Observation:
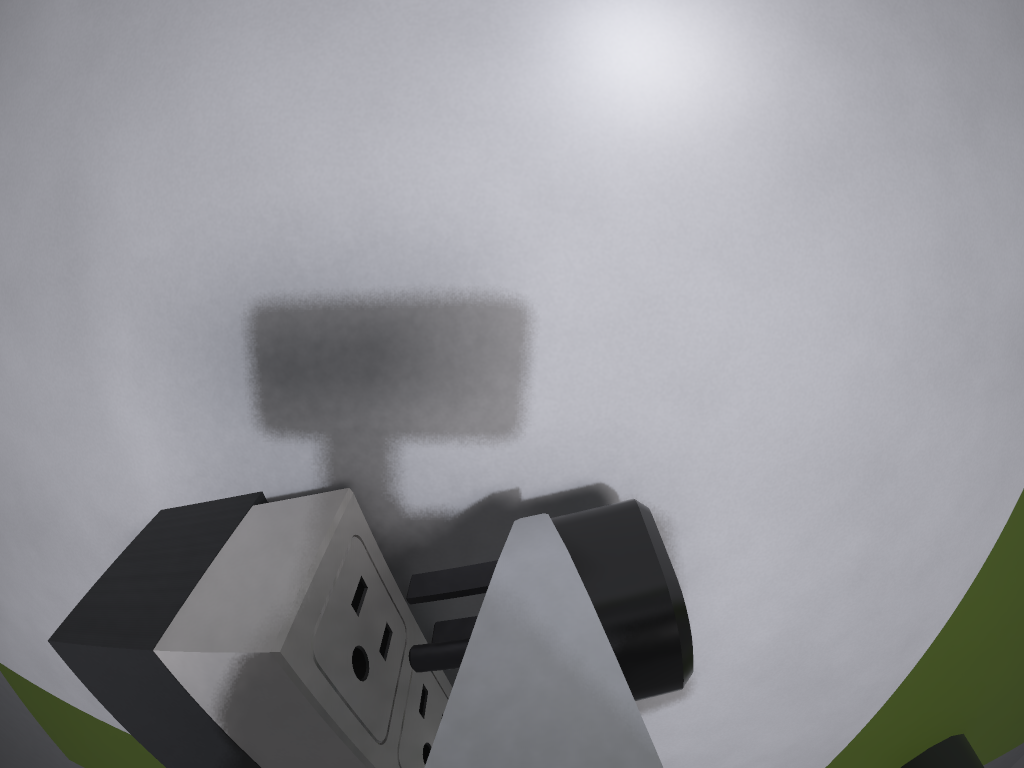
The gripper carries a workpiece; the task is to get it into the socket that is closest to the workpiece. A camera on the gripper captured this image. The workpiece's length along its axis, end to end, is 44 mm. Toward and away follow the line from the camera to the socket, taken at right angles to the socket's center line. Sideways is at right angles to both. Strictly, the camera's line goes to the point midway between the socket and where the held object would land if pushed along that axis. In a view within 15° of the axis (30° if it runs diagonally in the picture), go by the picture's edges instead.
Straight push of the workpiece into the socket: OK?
Yes. It's lined up and straight, so guide it straight in.

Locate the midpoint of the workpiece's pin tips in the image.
x=417, y=634

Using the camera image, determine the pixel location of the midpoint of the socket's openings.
x=367, y=639

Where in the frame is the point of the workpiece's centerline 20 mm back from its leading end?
x=529, y=617

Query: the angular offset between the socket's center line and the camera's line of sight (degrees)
64.2

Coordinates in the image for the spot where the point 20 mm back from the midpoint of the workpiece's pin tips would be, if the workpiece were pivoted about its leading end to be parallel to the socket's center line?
x=529, y=617

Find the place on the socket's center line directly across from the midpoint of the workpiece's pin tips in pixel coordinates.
x=417, y=634

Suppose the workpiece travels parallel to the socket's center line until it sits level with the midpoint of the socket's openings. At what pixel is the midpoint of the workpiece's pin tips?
x=367, y=639
